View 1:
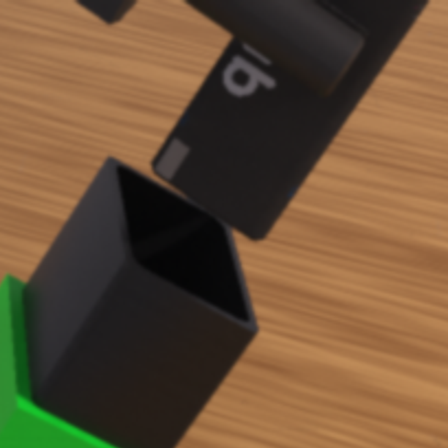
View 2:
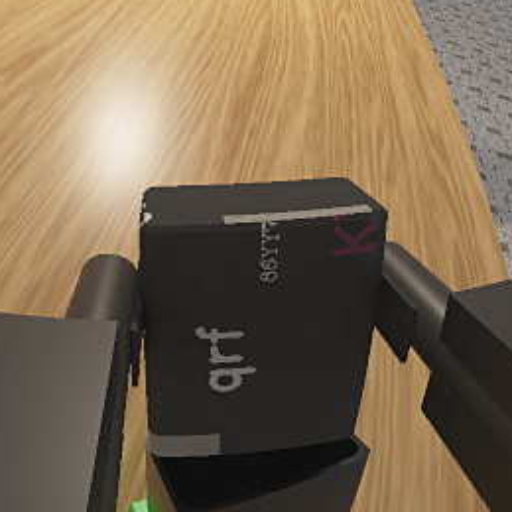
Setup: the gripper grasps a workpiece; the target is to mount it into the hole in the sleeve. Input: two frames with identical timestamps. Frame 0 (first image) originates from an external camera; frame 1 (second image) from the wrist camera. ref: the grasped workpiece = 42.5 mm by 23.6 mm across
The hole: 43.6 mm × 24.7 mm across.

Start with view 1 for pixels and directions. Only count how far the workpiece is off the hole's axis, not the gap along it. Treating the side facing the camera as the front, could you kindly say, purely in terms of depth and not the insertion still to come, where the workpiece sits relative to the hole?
Behind it
